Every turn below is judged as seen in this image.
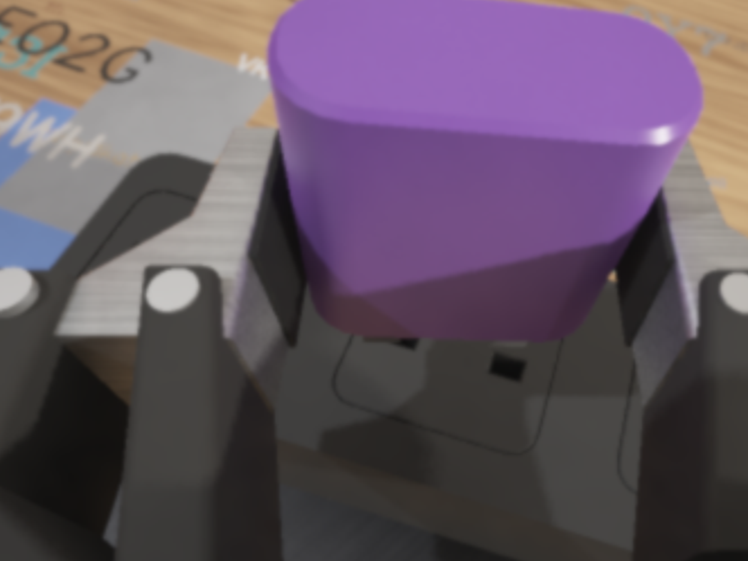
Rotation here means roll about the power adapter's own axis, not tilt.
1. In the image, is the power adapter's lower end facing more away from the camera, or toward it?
away
